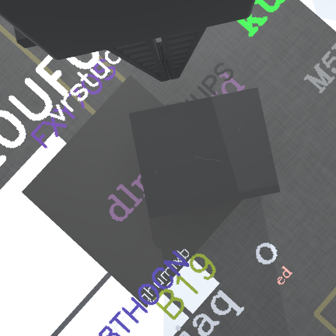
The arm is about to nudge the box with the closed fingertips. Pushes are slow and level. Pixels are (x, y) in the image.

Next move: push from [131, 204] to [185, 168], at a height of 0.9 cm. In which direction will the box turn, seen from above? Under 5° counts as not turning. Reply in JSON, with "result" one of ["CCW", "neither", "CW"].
{"result": "neither"}
